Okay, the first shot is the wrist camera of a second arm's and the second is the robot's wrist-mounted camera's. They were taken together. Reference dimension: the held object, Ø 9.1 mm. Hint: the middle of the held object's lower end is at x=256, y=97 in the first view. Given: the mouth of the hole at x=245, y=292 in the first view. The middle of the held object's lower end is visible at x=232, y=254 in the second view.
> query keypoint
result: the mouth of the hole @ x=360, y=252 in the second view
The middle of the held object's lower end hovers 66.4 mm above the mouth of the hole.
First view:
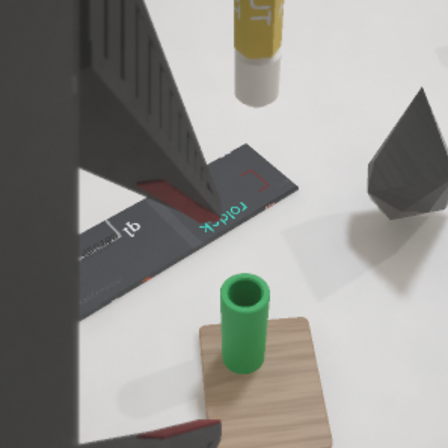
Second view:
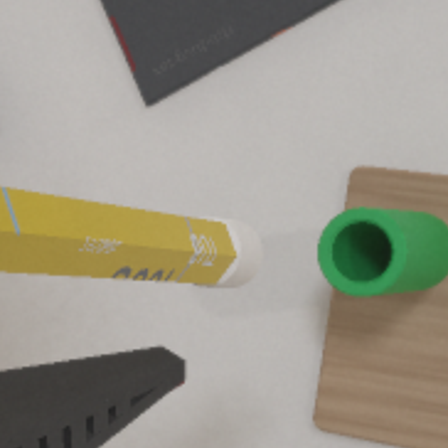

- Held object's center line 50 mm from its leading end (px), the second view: x=62, y=235
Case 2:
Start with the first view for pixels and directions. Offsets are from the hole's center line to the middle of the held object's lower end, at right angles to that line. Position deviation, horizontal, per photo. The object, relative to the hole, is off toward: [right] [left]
Right
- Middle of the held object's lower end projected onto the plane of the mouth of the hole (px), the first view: x=249, y=291
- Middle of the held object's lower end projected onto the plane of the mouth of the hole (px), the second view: x=368, y=252
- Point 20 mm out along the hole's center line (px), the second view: x=326, y=252
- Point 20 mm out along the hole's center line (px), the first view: x=246, y=248
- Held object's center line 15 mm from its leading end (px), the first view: x=258, y=22
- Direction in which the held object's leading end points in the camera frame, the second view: [0.51, 0.00, 0.86]
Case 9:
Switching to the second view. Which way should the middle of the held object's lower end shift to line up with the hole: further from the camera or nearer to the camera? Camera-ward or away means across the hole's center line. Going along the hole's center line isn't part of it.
Further
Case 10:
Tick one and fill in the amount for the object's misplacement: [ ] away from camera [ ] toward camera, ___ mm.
Toward camera, 1.3 mm
